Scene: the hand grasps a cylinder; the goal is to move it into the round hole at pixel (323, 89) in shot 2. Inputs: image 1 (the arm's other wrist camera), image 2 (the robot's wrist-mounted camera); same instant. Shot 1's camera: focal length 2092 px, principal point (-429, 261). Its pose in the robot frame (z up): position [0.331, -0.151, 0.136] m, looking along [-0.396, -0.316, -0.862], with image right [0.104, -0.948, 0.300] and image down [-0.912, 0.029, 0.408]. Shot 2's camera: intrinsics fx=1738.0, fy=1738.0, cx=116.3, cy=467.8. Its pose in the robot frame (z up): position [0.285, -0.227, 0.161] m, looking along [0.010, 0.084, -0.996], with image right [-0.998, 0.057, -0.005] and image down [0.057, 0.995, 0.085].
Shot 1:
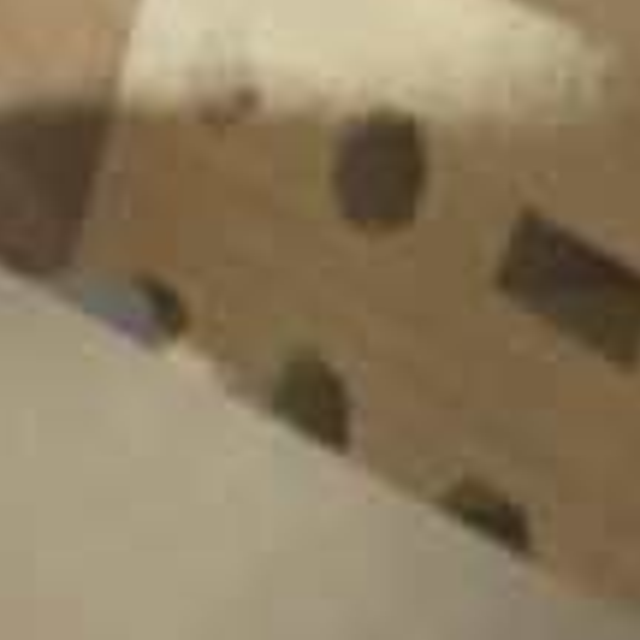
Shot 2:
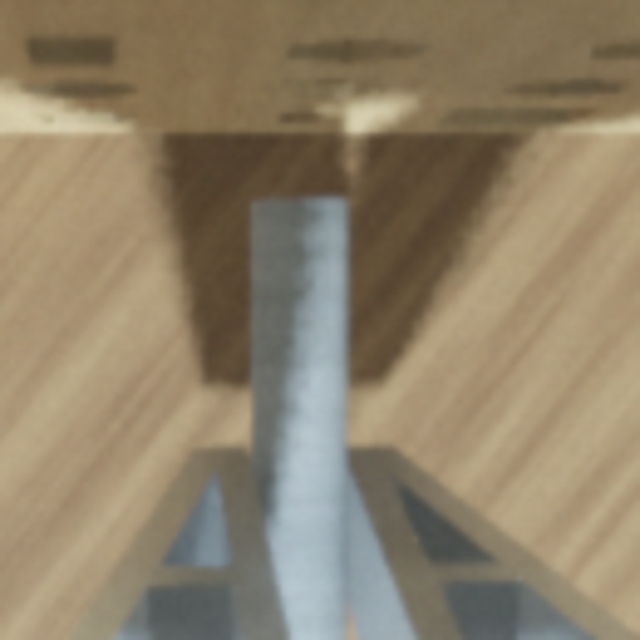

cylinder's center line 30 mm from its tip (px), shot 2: (299, 572)
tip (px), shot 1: (122, 333)
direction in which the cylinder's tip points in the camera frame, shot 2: [-0.01, -1.00, -0.08]
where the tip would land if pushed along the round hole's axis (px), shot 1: (209, 334)
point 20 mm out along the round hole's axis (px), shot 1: (47, 416)
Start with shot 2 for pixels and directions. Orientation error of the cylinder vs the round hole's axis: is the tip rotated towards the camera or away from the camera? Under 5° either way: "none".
none
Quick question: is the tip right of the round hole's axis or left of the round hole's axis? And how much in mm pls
left, 1.8 mm
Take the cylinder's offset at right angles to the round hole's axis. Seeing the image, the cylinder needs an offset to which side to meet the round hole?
The right
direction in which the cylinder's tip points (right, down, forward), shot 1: [0.94, 0.01, 0.33]
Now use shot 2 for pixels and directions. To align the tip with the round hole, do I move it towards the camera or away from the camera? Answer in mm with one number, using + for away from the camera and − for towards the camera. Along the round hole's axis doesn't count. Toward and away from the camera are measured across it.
-11.2
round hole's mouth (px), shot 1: (299, 415)
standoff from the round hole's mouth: 7.4 mm
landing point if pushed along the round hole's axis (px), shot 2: (299, 108)
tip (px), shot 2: (299, 202)
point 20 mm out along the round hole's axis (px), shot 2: (321, 361)
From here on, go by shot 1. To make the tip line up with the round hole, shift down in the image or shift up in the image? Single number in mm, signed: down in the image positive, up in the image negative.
5.7
